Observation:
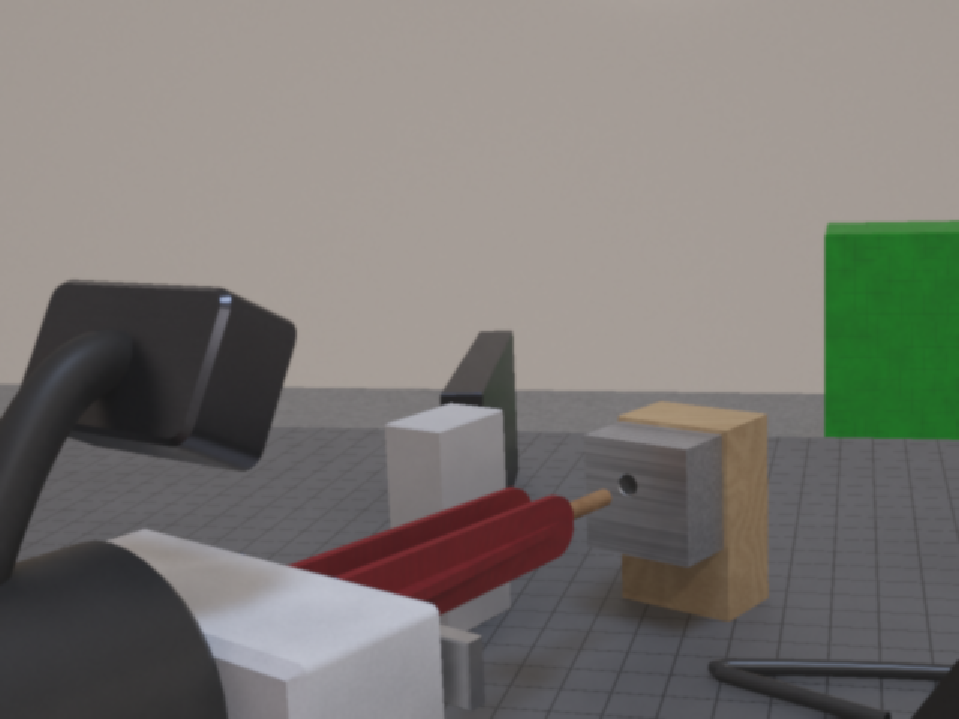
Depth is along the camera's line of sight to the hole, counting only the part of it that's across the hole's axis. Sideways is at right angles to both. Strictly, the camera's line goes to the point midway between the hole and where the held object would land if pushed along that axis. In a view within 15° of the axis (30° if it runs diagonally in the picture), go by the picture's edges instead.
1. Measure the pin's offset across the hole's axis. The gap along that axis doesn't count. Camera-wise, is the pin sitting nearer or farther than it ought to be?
nearer
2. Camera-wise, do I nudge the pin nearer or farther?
farther
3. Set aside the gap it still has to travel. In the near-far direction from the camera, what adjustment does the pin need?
Move it farther from the camera.
